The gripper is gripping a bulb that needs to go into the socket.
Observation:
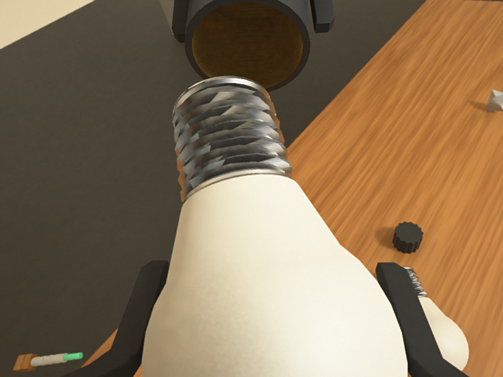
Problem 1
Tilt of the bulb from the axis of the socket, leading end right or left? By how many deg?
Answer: 12.2 degrees left

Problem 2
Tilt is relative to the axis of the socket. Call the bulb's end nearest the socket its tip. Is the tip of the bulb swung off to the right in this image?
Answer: No.

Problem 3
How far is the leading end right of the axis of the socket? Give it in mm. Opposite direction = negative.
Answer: -5.4

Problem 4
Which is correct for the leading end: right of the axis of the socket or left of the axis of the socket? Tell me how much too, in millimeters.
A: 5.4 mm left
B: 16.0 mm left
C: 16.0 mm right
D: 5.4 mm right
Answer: A

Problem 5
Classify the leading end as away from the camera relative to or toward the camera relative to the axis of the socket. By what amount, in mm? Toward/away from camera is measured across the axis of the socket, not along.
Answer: 8.7 mm away

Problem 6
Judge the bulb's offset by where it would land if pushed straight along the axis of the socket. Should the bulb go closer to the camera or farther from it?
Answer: Closer

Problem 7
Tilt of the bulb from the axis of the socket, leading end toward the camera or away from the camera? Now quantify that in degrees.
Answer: 4.3 degrees away
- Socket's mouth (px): [247, 53]
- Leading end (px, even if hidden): [222, 111]
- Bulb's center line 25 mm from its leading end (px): [241, 200]
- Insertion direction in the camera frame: [0.02, -0.93, 0.38]
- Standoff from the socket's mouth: 11.2 mm
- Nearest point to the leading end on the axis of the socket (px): [246, 90]
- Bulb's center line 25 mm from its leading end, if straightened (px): [216, 204]
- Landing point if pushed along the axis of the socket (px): [225, 77]
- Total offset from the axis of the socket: 10.2 mm
